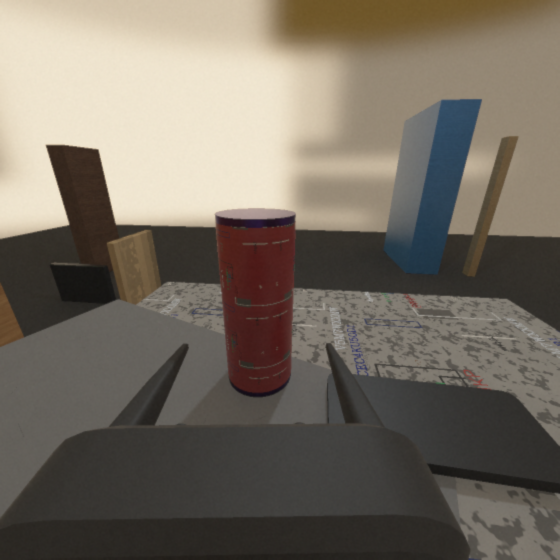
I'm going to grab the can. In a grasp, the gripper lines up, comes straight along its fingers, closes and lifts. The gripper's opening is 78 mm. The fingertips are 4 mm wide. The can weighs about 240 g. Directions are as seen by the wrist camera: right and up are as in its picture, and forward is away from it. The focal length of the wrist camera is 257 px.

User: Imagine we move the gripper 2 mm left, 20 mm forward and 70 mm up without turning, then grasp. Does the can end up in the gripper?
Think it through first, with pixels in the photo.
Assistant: Open fingertips: [196, 228] and [316, 229]
Their height above the table: 125 mm
Way in: clear.
The fingers overlap it by 19 mm from their tips.
Width at the pads: 50 mm
Once gripped, the pads press on it about 20° from head-on.
Weight: about 240 g
Center of mass: [258, 303]
The pads can hold that.
Answer: Yes
